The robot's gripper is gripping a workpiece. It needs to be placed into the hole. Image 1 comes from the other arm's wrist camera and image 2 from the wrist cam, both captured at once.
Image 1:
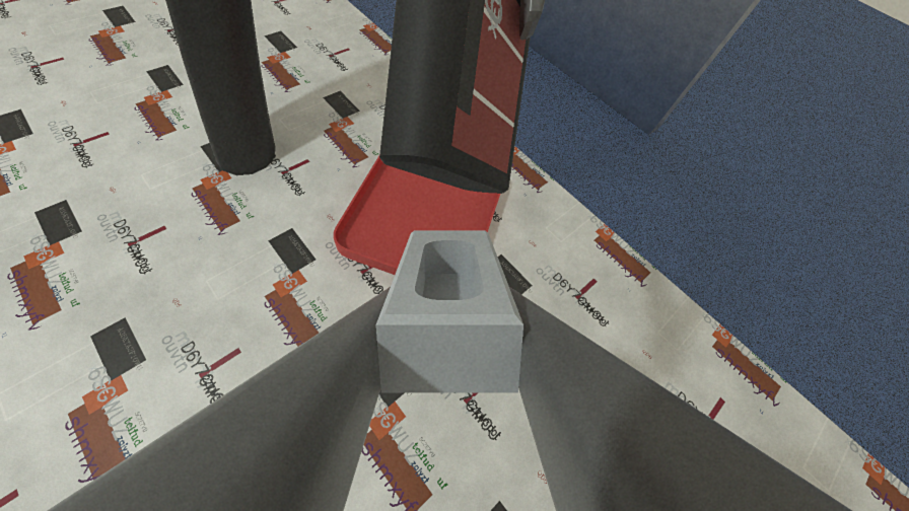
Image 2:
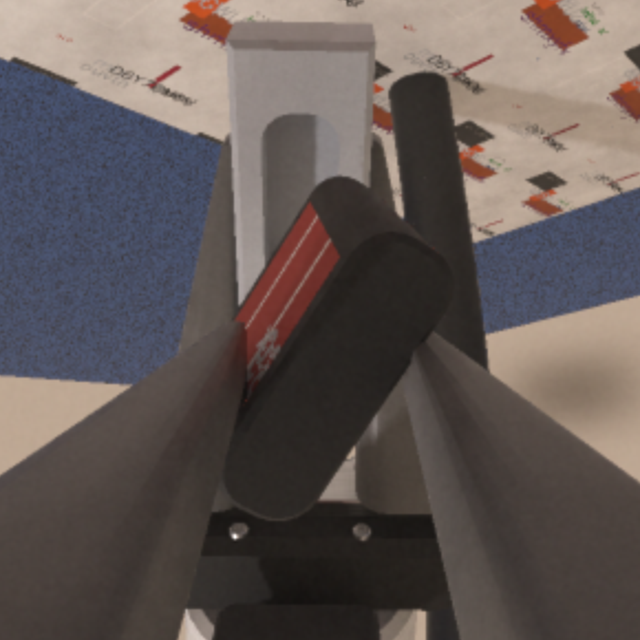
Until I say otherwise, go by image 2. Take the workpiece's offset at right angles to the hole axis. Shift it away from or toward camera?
Toward

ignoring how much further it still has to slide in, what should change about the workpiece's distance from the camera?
make it closer

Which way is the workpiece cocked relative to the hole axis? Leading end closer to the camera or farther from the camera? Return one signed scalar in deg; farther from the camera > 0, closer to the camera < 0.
15

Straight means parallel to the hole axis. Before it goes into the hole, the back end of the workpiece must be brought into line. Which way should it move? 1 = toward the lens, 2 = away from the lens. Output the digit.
2

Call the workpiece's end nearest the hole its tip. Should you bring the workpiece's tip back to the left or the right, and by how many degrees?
The right, 6°

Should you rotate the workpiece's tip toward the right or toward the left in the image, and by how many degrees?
Toward the right, 6°

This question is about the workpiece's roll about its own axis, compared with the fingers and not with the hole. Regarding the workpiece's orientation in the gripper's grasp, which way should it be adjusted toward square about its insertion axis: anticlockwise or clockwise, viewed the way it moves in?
Anticlockwise

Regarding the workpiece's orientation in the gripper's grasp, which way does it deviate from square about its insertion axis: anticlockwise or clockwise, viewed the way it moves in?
Clockwise

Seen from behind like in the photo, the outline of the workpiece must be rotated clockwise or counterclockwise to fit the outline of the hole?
counterclockwise

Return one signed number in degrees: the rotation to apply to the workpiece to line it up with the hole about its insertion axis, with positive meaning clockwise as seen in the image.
-33
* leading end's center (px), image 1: (453, 180)
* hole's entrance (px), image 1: (449, 263)
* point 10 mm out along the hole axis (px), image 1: (449, 230)
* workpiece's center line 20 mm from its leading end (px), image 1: (463, 101)
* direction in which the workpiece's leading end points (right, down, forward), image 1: [-0.13, 0.99, 0.09]
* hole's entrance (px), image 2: (300, 213)
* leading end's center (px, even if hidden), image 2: (301, 280)
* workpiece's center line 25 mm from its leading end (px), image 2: (314, 322)
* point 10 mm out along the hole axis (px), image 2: (298, 234)
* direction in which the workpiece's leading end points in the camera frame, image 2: [-0.14, -0.25, 0.96]
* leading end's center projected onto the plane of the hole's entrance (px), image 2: (304, 226)
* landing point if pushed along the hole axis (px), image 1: (452, 267)
